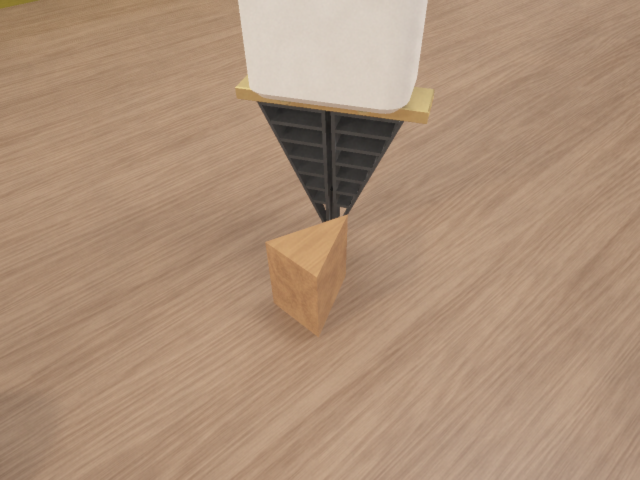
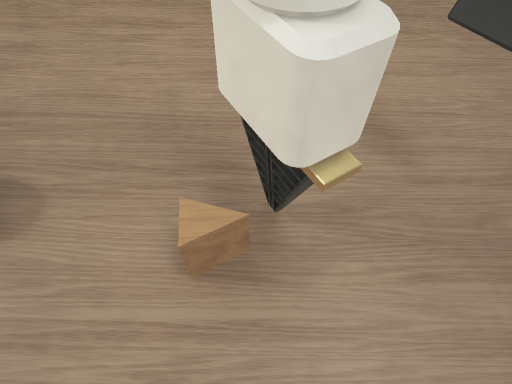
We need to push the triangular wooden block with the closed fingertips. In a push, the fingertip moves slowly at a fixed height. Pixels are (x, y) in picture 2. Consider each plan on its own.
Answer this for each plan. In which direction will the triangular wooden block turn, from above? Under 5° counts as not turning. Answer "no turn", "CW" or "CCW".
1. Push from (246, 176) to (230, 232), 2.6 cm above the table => CW
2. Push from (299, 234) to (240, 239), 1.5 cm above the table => no turn
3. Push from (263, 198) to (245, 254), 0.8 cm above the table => CW
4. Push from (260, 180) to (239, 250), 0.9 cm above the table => CW
